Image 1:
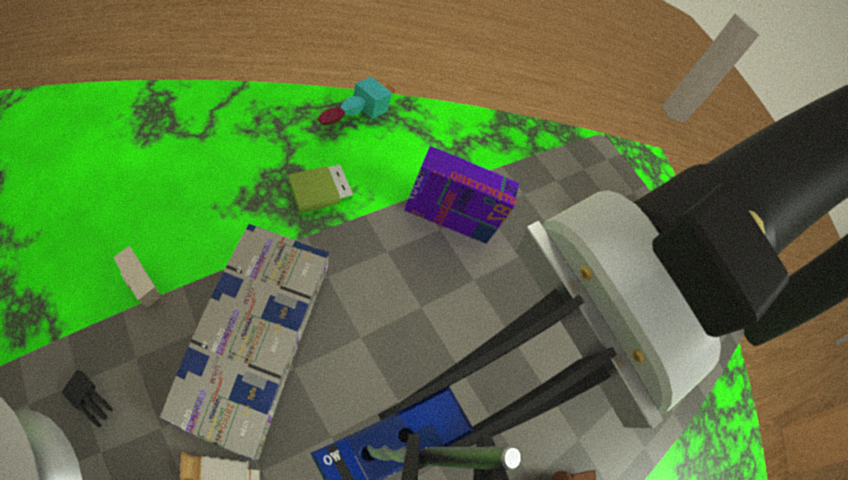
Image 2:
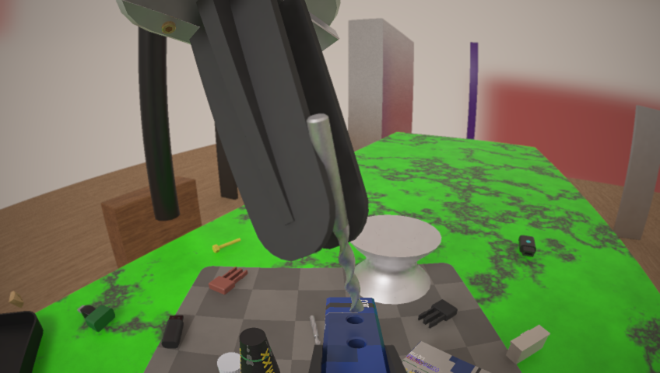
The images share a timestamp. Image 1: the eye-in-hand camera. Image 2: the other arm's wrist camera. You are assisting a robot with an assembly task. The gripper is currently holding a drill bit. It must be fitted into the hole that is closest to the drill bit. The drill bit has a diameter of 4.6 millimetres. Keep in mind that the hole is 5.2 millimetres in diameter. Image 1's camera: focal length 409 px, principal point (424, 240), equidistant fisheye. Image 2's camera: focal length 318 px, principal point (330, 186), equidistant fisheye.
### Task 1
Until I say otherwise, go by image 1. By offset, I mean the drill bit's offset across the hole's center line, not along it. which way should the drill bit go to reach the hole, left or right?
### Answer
left
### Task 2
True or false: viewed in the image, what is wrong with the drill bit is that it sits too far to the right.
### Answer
True
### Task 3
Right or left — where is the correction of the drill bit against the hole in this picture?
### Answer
Left
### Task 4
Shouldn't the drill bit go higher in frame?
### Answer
No
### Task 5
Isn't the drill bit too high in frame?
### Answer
Yes
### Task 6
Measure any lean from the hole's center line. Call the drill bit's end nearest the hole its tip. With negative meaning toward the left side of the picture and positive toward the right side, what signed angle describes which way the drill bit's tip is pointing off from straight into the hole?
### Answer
-25°
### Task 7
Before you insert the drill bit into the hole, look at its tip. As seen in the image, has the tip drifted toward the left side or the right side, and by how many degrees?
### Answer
The left side, 25 degrees
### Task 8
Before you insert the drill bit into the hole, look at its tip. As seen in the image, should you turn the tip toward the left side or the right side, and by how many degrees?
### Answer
The right side, 25 degrees
